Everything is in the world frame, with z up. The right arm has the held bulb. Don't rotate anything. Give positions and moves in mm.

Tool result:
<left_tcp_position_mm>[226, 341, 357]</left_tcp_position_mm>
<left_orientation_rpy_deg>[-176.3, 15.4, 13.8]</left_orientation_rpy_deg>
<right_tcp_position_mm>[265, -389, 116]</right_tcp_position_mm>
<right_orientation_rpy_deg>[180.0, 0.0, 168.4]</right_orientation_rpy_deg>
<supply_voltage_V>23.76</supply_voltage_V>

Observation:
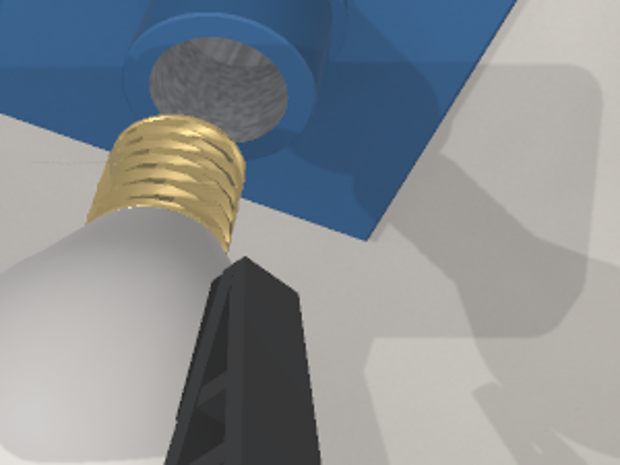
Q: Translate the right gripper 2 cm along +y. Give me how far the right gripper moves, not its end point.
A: [0, 20, 0]
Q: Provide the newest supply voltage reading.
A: 23.76 V
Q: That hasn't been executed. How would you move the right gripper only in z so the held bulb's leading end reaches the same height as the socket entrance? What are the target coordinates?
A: [265, -389, 104]
